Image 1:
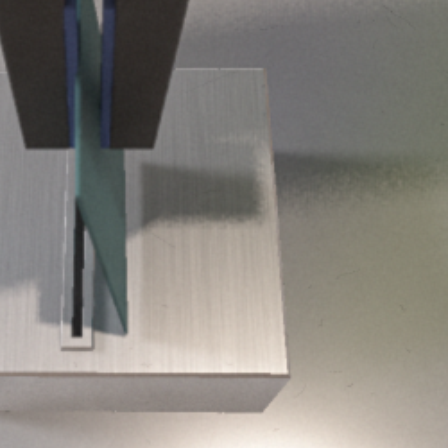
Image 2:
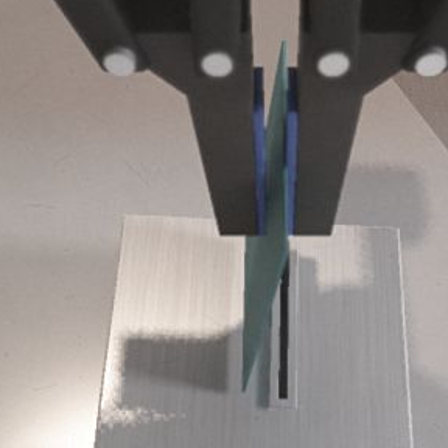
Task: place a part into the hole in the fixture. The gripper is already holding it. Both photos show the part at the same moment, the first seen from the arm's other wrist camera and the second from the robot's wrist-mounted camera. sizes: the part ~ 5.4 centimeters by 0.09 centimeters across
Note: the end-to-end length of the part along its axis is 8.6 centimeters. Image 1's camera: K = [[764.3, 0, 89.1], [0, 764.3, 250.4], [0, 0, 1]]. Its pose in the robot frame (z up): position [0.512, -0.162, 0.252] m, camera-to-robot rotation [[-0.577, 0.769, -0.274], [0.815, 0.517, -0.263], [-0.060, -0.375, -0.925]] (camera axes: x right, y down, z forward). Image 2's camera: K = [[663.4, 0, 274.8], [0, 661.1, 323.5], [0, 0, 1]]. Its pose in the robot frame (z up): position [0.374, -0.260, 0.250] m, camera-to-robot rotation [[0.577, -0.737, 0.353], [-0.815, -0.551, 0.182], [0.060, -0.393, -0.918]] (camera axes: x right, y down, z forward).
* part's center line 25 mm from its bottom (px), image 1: (115, 202)
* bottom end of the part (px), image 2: (244, 312)
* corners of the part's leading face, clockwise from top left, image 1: (121, 158), (124, 158), (128, 328), (124, 329)
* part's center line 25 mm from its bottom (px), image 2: (253, 276)
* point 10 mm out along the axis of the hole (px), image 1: (76, 226)
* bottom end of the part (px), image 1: (124, 239)
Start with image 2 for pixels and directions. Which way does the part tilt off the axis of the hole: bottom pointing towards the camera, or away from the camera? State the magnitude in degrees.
1° towards
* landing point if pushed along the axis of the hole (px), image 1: (124, 240)
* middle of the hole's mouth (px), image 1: (79, 240)
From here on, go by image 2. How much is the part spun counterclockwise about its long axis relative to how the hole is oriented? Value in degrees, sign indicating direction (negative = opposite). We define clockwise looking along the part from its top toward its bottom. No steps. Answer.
1
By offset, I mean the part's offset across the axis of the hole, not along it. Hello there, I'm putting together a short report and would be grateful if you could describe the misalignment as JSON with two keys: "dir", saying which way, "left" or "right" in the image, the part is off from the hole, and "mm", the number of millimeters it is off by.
{"dir": "left", "mm": 12.7}
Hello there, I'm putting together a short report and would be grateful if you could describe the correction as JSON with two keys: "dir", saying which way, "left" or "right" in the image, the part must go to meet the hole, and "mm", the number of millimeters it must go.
{"dir": "right", "mm": 12.7}
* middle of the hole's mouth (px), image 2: (284, 315)
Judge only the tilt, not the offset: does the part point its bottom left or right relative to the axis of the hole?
left
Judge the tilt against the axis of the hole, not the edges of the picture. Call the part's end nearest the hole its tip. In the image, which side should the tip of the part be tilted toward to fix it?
Right
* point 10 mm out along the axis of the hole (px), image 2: (286, 302)
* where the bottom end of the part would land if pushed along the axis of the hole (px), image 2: (244, 313)
